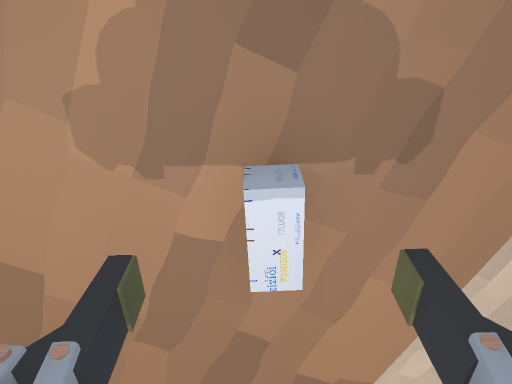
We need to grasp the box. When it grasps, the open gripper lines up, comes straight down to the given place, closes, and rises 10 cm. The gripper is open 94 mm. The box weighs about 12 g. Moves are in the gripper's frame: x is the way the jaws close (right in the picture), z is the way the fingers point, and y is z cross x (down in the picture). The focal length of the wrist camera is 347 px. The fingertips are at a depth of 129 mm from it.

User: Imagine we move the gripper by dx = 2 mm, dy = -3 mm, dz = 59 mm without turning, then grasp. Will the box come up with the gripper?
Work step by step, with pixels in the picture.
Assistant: Open fingertips: [176, 192] and [358, 188]
Their height above the table: 12 mm
Way in: clear.
The fingers overlap it by 15 mm from their tips.
Width at the pads: 29 mm
Once gripped, the pads press on it head-on.
Weight: about 12 g
Center of mass: [273, 229], 26 mm horizontally from the middle of where it's gripped
The pads can hold that.
Answer: Yes.
